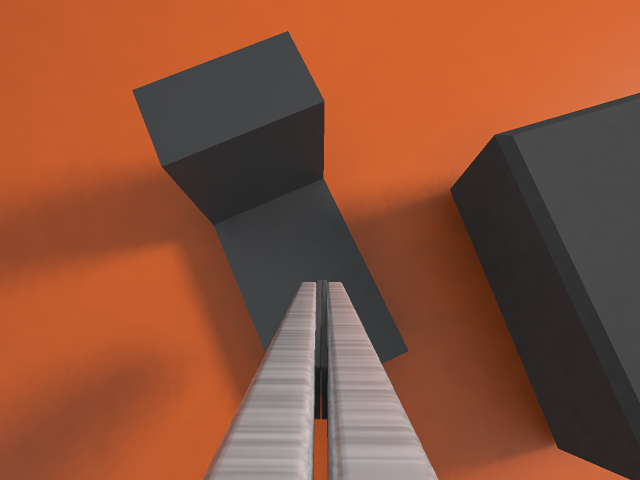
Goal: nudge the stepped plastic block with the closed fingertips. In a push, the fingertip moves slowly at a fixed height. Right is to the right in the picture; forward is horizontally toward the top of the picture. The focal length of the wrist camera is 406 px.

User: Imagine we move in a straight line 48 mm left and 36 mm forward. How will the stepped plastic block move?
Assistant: It slides, and turns clockwise by about 15° (seen from above).
